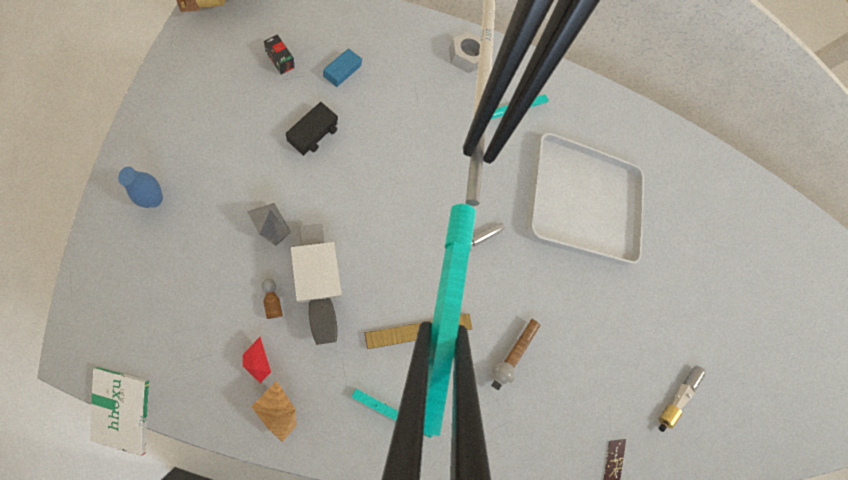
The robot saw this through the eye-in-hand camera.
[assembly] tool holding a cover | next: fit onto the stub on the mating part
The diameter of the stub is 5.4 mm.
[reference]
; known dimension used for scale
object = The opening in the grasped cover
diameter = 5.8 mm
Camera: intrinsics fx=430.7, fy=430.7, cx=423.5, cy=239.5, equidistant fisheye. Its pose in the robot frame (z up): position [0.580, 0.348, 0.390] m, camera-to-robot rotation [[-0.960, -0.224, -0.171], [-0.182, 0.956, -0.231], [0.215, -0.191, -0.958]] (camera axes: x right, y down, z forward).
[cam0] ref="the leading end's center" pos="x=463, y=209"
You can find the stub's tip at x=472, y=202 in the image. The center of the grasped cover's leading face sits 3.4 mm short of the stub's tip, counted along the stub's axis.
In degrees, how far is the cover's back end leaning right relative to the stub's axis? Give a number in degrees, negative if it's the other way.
-2
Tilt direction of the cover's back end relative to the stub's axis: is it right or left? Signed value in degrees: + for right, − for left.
-2
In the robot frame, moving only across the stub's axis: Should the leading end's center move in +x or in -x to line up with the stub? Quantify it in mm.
3 mm -x
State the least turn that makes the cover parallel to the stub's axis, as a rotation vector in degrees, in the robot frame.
[-2, 0, 2]
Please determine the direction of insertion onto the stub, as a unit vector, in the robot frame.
[0.00, -0.98, -0.18]
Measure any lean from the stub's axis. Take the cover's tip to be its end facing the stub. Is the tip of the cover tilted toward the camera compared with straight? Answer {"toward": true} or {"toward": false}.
{"toward": false}
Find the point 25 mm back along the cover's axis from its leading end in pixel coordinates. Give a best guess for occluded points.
x=453, y=270
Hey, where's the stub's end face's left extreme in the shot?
x=465, y=202
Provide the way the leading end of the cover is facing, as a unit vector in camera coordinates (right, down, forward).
[0.17, -0.88, 0.43]
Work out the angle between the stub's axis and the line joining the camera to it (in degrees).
61
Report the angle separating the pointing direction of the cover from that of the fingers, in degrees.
37
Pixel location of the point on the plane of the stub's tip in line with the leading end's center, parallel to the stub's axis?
x=464, y=202
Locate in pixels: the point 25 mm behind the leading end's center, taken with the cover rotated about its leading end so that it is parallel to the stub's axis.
x=456, y=271
